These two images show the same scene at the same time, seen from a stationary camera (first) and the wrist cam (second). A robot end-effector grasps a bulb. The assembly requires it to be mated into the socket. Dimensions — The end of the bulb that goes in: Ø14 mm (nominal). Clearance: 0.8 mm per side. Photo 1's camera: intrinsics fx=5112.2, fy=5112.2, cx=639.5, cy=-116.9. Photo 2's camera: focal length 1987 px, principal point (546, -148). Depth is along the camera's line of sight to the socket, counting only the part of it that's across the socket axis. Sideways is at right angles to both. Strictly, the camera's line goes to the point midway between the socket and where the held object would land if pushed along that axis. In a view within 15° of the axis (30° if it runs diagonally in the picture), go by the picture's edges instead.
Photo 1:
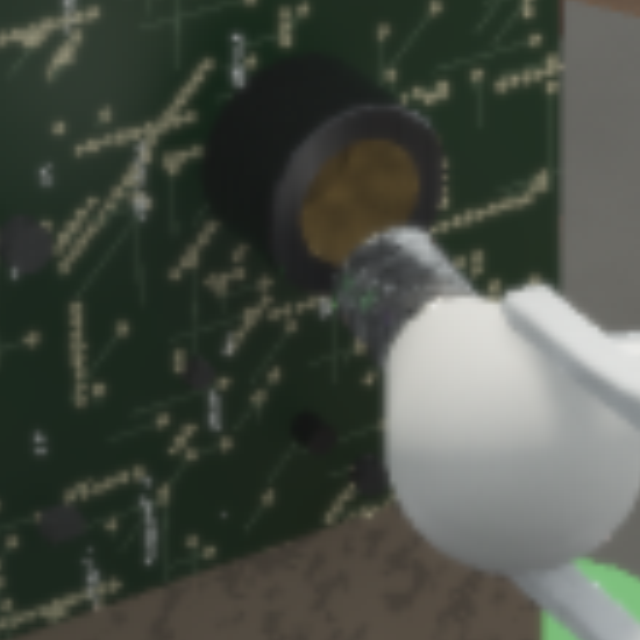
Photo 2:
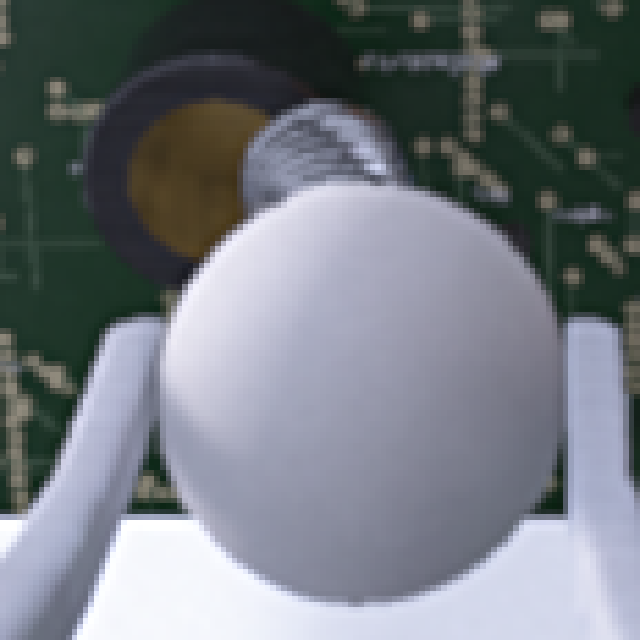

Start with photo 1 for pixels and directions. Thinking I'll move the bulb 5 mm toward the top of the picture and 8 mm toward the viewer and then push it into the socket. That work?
Not yet. Swing the bulb's tail end 10 degrees toward the top of the picture and 7 degrees toward the viewer, pivoting on its leading end. Then make that move, and slide it straight in.
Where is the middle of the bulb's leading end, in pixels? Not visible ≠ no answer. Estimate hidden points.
(382, 272)
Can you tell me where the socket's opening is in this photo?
(359, 201)
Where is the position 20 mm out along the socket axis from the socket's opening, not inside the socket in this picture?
(455, 276)
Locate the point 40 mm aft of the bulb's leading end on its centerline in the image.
(557, 493)
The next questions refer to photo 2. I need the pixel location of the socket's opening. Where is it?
(219, 183)
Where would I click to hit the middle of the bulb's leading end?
(322, 170)
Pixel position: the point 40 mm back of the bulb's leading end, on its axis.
(380, 469)
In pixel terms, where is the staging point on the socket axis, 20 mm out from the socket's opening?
(178, 305)
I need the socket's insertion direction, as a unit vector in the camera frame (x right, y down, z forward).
[0.00, -0.31, 0.95]
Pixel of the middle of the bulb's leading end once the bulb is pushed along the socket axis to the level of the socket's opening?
(324, 163)
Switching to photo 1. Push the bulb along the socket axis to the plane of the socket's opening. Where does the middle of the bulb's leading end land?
(375, 267)
